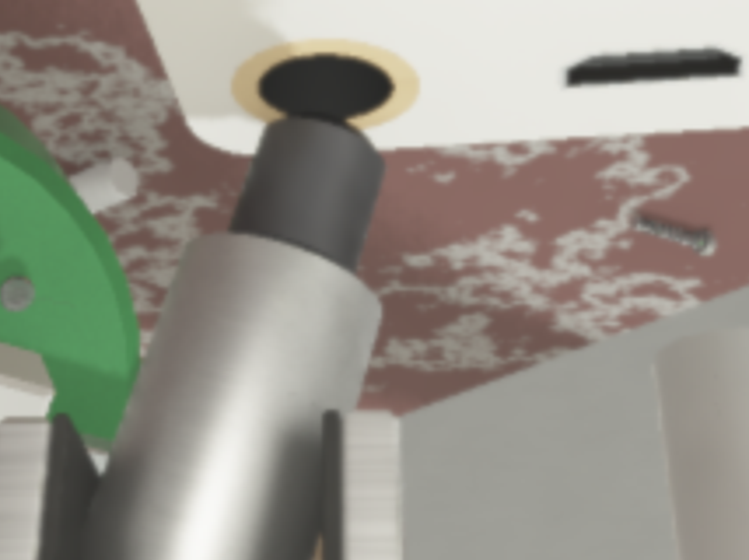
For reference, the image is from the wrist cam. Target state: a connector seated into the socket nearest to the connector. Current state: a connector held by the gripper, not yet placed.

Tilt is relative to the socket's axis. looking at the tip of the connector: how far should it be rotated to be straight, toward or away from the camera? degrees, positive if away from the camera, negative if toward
+2°
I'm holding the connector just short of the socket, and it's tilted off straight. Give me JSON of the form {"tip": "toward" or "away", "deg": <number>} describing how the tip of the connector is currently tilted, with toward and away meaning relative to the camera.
{"tip": "toward", "deg": 2}
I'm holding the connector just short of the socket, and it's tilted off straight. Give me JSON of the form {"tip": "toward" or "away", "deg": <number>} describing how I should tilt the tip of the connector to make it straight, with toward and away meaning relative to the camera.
{"tip": "away", "deg": 2}
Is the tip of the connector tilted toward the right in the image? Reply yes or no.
yes
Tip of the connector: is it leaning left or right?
Right.
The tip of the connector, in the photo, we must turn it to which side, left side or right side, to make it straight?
left
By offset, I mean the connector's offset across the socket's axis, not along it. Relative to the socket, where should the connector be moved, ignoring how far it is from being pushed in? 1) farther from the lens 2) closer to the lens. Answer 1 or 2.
2
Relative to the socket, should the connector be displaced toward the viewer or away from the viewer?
Toward the viewer
